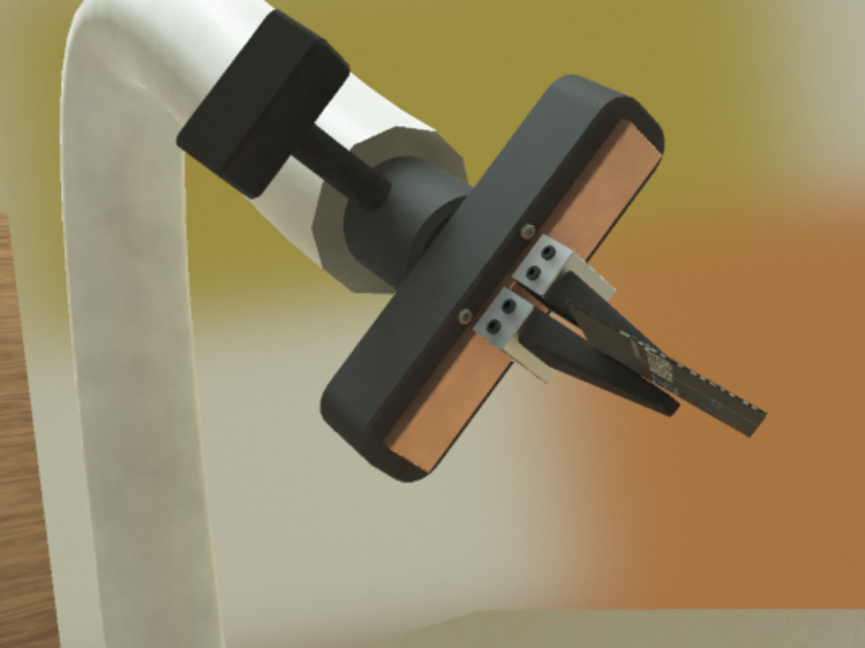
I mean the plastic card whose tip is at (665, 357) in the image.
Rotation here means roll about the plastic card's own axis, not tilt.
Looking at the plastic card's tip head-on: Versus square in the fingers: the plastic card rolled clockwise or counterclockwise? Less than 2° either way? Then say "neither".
counterclockwise
